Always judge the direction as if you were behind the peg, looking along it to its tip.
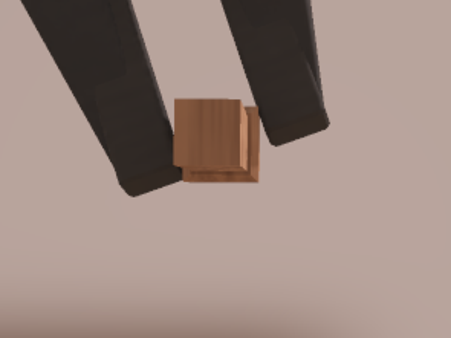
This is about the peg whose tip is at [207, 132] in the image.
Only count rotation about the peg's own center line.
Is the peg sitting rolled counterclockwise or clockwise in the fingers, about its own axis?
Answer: Counterclockwise
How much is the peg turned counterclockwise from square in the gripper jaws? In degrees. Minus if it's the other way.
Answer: 20
